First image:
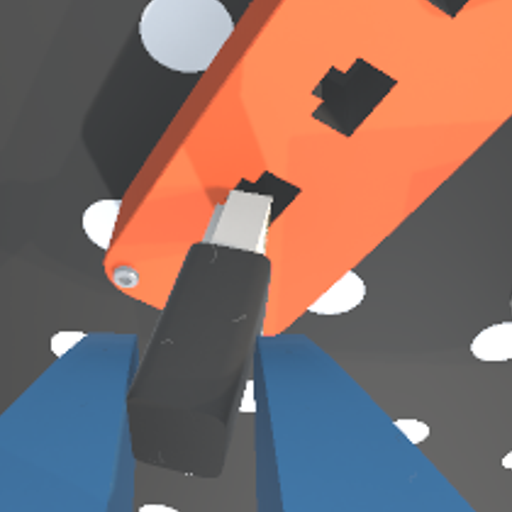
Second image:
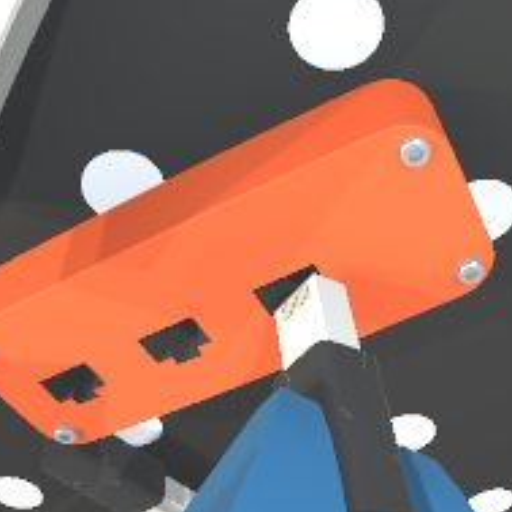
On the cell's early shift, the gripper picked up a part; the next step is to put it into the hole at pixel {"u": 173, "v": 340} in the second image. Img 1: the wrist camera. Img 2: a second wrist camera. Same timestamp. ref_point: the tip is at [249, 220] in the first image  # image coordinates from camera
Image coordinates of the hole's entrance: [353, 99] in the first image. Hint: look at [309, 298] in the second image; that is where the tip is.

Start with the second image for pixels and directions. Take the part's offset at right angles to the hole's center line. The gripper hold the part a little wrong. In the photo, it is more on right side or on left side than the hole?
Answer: Right side
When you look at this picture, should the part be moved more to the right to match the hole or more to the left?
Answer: left
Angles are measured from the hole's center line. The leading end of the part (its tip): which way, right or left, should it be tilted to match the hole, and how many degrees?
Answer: Right, 4.8°
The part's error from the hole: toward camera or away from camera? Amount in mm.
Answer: Toward camera, 12.5 mm.
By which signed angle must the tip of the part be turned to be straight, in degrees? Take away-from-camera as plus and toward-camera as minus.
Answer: +8.3°
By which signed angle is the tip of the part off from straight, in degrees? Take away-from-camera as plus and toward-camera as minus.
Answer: -8.3°
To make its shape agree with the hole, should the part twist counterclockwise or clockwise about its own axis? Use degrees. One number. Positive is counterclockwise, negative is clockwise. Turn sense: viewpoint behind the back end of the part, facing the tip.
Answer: -28.2
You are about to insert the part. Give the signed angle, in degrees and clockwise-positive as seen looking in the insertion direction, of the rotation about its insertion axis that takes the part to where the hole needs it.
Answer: +28.2°
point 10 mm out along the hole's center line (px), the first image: [358, 139]
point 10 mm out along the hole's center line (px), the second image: [171, 381]
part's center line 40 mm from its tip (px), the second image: [352, 511]
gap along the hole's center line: 2.4 mm
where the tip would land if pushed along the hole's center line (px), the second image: [308, 288]
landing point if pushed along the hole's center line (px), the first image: [250, 211]
